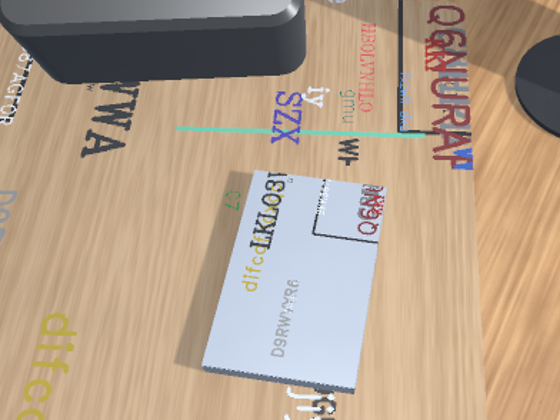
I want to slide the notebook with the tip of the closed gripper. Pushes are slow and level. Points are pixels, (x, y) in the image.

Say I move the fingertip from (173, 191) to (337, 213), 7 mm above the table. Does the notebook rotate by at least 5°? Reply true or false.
true
